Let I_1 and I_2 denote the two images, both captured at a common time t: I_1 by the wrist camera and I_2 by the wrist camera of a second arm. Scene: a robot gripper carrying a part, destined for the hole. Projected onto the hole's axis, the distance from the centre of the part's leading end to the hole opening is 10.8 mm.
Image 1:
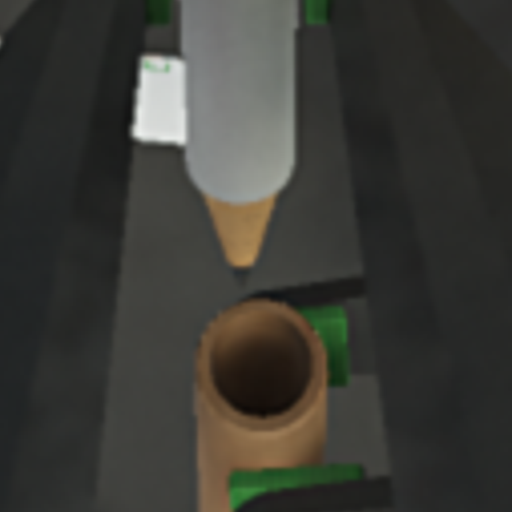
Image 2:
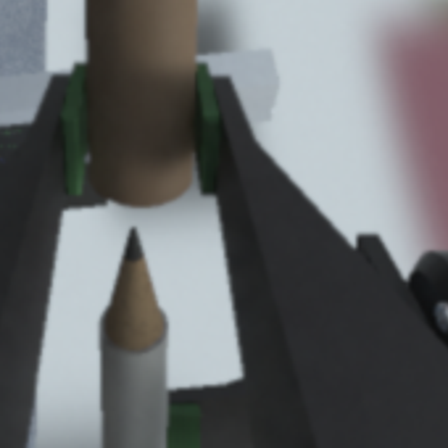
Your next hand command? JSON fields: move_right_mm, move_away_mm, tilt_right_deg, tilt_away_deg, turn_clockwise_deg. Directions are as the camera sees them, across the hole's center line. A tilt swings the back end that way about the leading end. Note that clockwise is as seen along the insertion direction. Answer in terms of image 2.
{"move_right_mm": 1.1, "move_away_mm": -2.1, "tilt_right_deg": 0, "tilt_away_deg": 0, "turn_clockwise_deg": 0}
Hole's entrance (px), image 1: (261, 361)
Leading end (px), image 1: (241, 282)
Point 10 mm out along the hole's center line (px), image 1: (260, 297)
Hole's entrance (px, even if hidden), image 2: (140, 176)
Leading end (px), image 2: (133, 229)
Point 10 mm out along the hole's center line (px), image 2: (140, 234)
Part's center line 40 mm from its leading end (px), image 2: (133, 427)
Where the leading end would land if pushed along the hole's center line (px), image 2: (133, 167)
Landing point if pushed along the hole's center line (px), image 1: (242, 351)
